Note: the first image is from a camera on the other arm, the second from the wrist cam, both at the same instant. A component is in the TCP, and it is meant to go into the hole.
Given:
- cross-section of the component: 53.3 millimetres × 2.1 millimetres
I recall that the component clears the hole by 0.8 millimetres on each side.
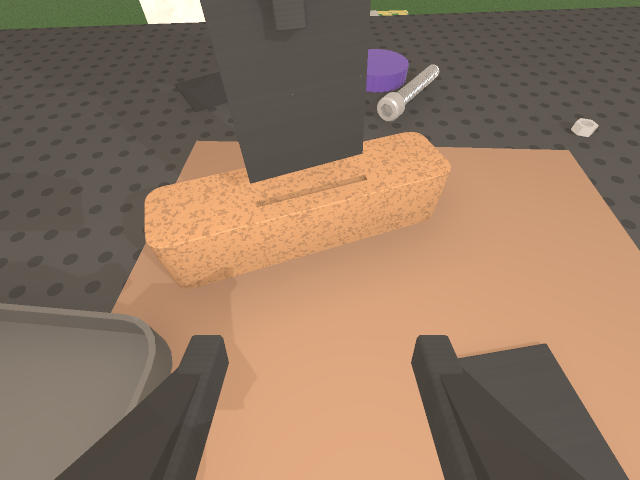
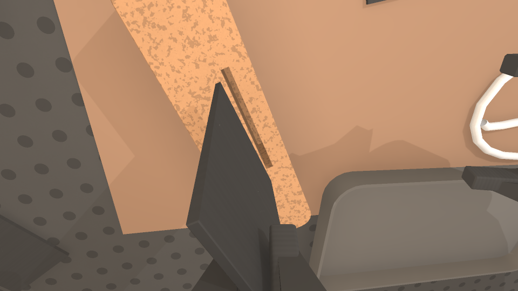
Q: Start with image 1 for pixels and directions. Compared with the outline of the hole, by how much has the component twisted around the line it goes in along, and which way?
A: Anticlockwise, 1.7°.
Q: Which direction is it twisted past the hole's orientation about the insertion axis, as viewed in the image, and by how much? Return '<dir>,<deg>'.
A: counterclockwise,1.7
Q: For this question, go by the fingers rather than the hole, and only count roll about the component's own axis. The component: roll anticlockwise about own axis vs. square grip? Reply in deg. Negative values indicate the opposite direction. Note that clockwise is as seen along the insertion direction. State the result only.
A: 23.1
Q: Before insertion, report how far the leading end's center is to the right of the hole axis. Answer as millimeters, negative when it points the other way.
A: -2
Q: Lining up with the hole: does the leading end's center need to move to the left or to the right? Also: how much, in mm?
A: 2 mm right
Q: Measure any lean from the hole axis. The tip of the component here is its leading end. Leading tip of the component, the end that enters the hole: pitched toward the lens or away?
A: Toward the lens
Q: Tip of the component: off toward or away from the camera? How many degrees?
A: Toward, 4.0°
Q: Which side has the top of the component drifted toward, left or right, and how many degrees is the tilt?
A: Left, 2.4°
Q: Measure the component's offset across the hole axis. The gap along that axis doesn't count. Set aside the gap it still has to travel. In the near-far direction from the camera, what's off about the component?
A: It's too far from the camera.
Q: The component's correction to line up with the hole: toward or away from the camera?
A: Toward
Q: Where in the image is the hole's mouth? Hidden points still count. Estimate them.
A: (313, 190)
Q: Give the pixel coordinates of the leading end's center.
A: (307, 167)
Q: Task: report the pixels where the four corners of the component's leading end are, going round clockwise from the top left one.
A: (249, 181), (360, 151), (362, 153), (250, 183)
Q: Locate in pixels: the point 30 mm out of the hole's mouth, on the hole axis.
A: (311, 134)
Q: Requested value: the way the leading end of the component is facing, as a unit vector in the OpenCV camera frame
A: [0.05, 0.67, 0.74]
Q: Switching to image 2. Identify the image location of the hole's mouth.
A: (249, 123)
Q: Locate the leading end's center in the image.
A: (246, 137)
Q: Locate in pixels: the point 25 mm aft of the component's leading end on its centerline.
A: (249, 170)
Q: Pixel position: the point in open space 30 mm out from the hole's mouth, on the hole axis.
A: (259, 152)
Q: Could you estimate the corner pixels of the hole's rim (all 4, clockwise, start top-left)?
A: (220, 70), (228, 66), (273, 166), (266, 168)
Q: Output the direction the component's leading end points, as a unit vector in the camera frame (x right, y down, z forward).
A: [-0.09, -0.49, 0.87]
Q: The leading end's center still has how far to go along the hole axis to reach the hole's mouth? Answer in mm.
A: 11 mm
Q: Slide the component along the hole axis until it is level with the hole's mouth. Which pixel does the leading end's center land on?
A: (243, 127)
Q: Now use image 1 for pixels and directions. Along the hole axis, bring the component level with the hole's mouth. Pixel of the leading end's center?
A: (308, 186)
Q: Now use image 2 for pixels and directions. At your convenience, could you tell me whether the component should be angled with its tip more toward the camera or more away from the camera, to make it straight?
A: Away
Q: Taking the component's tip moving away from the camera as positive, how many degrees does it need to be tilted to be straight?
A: 1.7°
